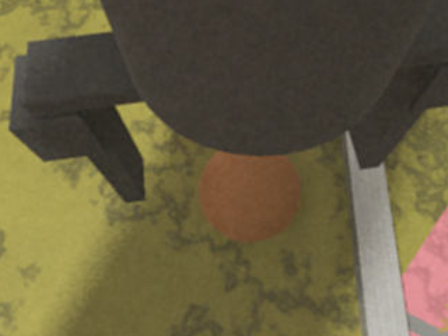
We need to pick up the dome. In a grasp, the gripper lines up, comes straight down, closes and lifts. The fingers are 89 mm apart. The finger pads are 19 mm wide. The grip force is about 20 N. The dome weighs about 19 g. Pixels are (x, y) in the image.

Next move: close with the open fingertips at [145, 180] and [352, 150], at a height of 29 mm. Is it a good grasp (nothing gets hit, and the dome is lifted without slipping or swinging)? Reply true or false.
false
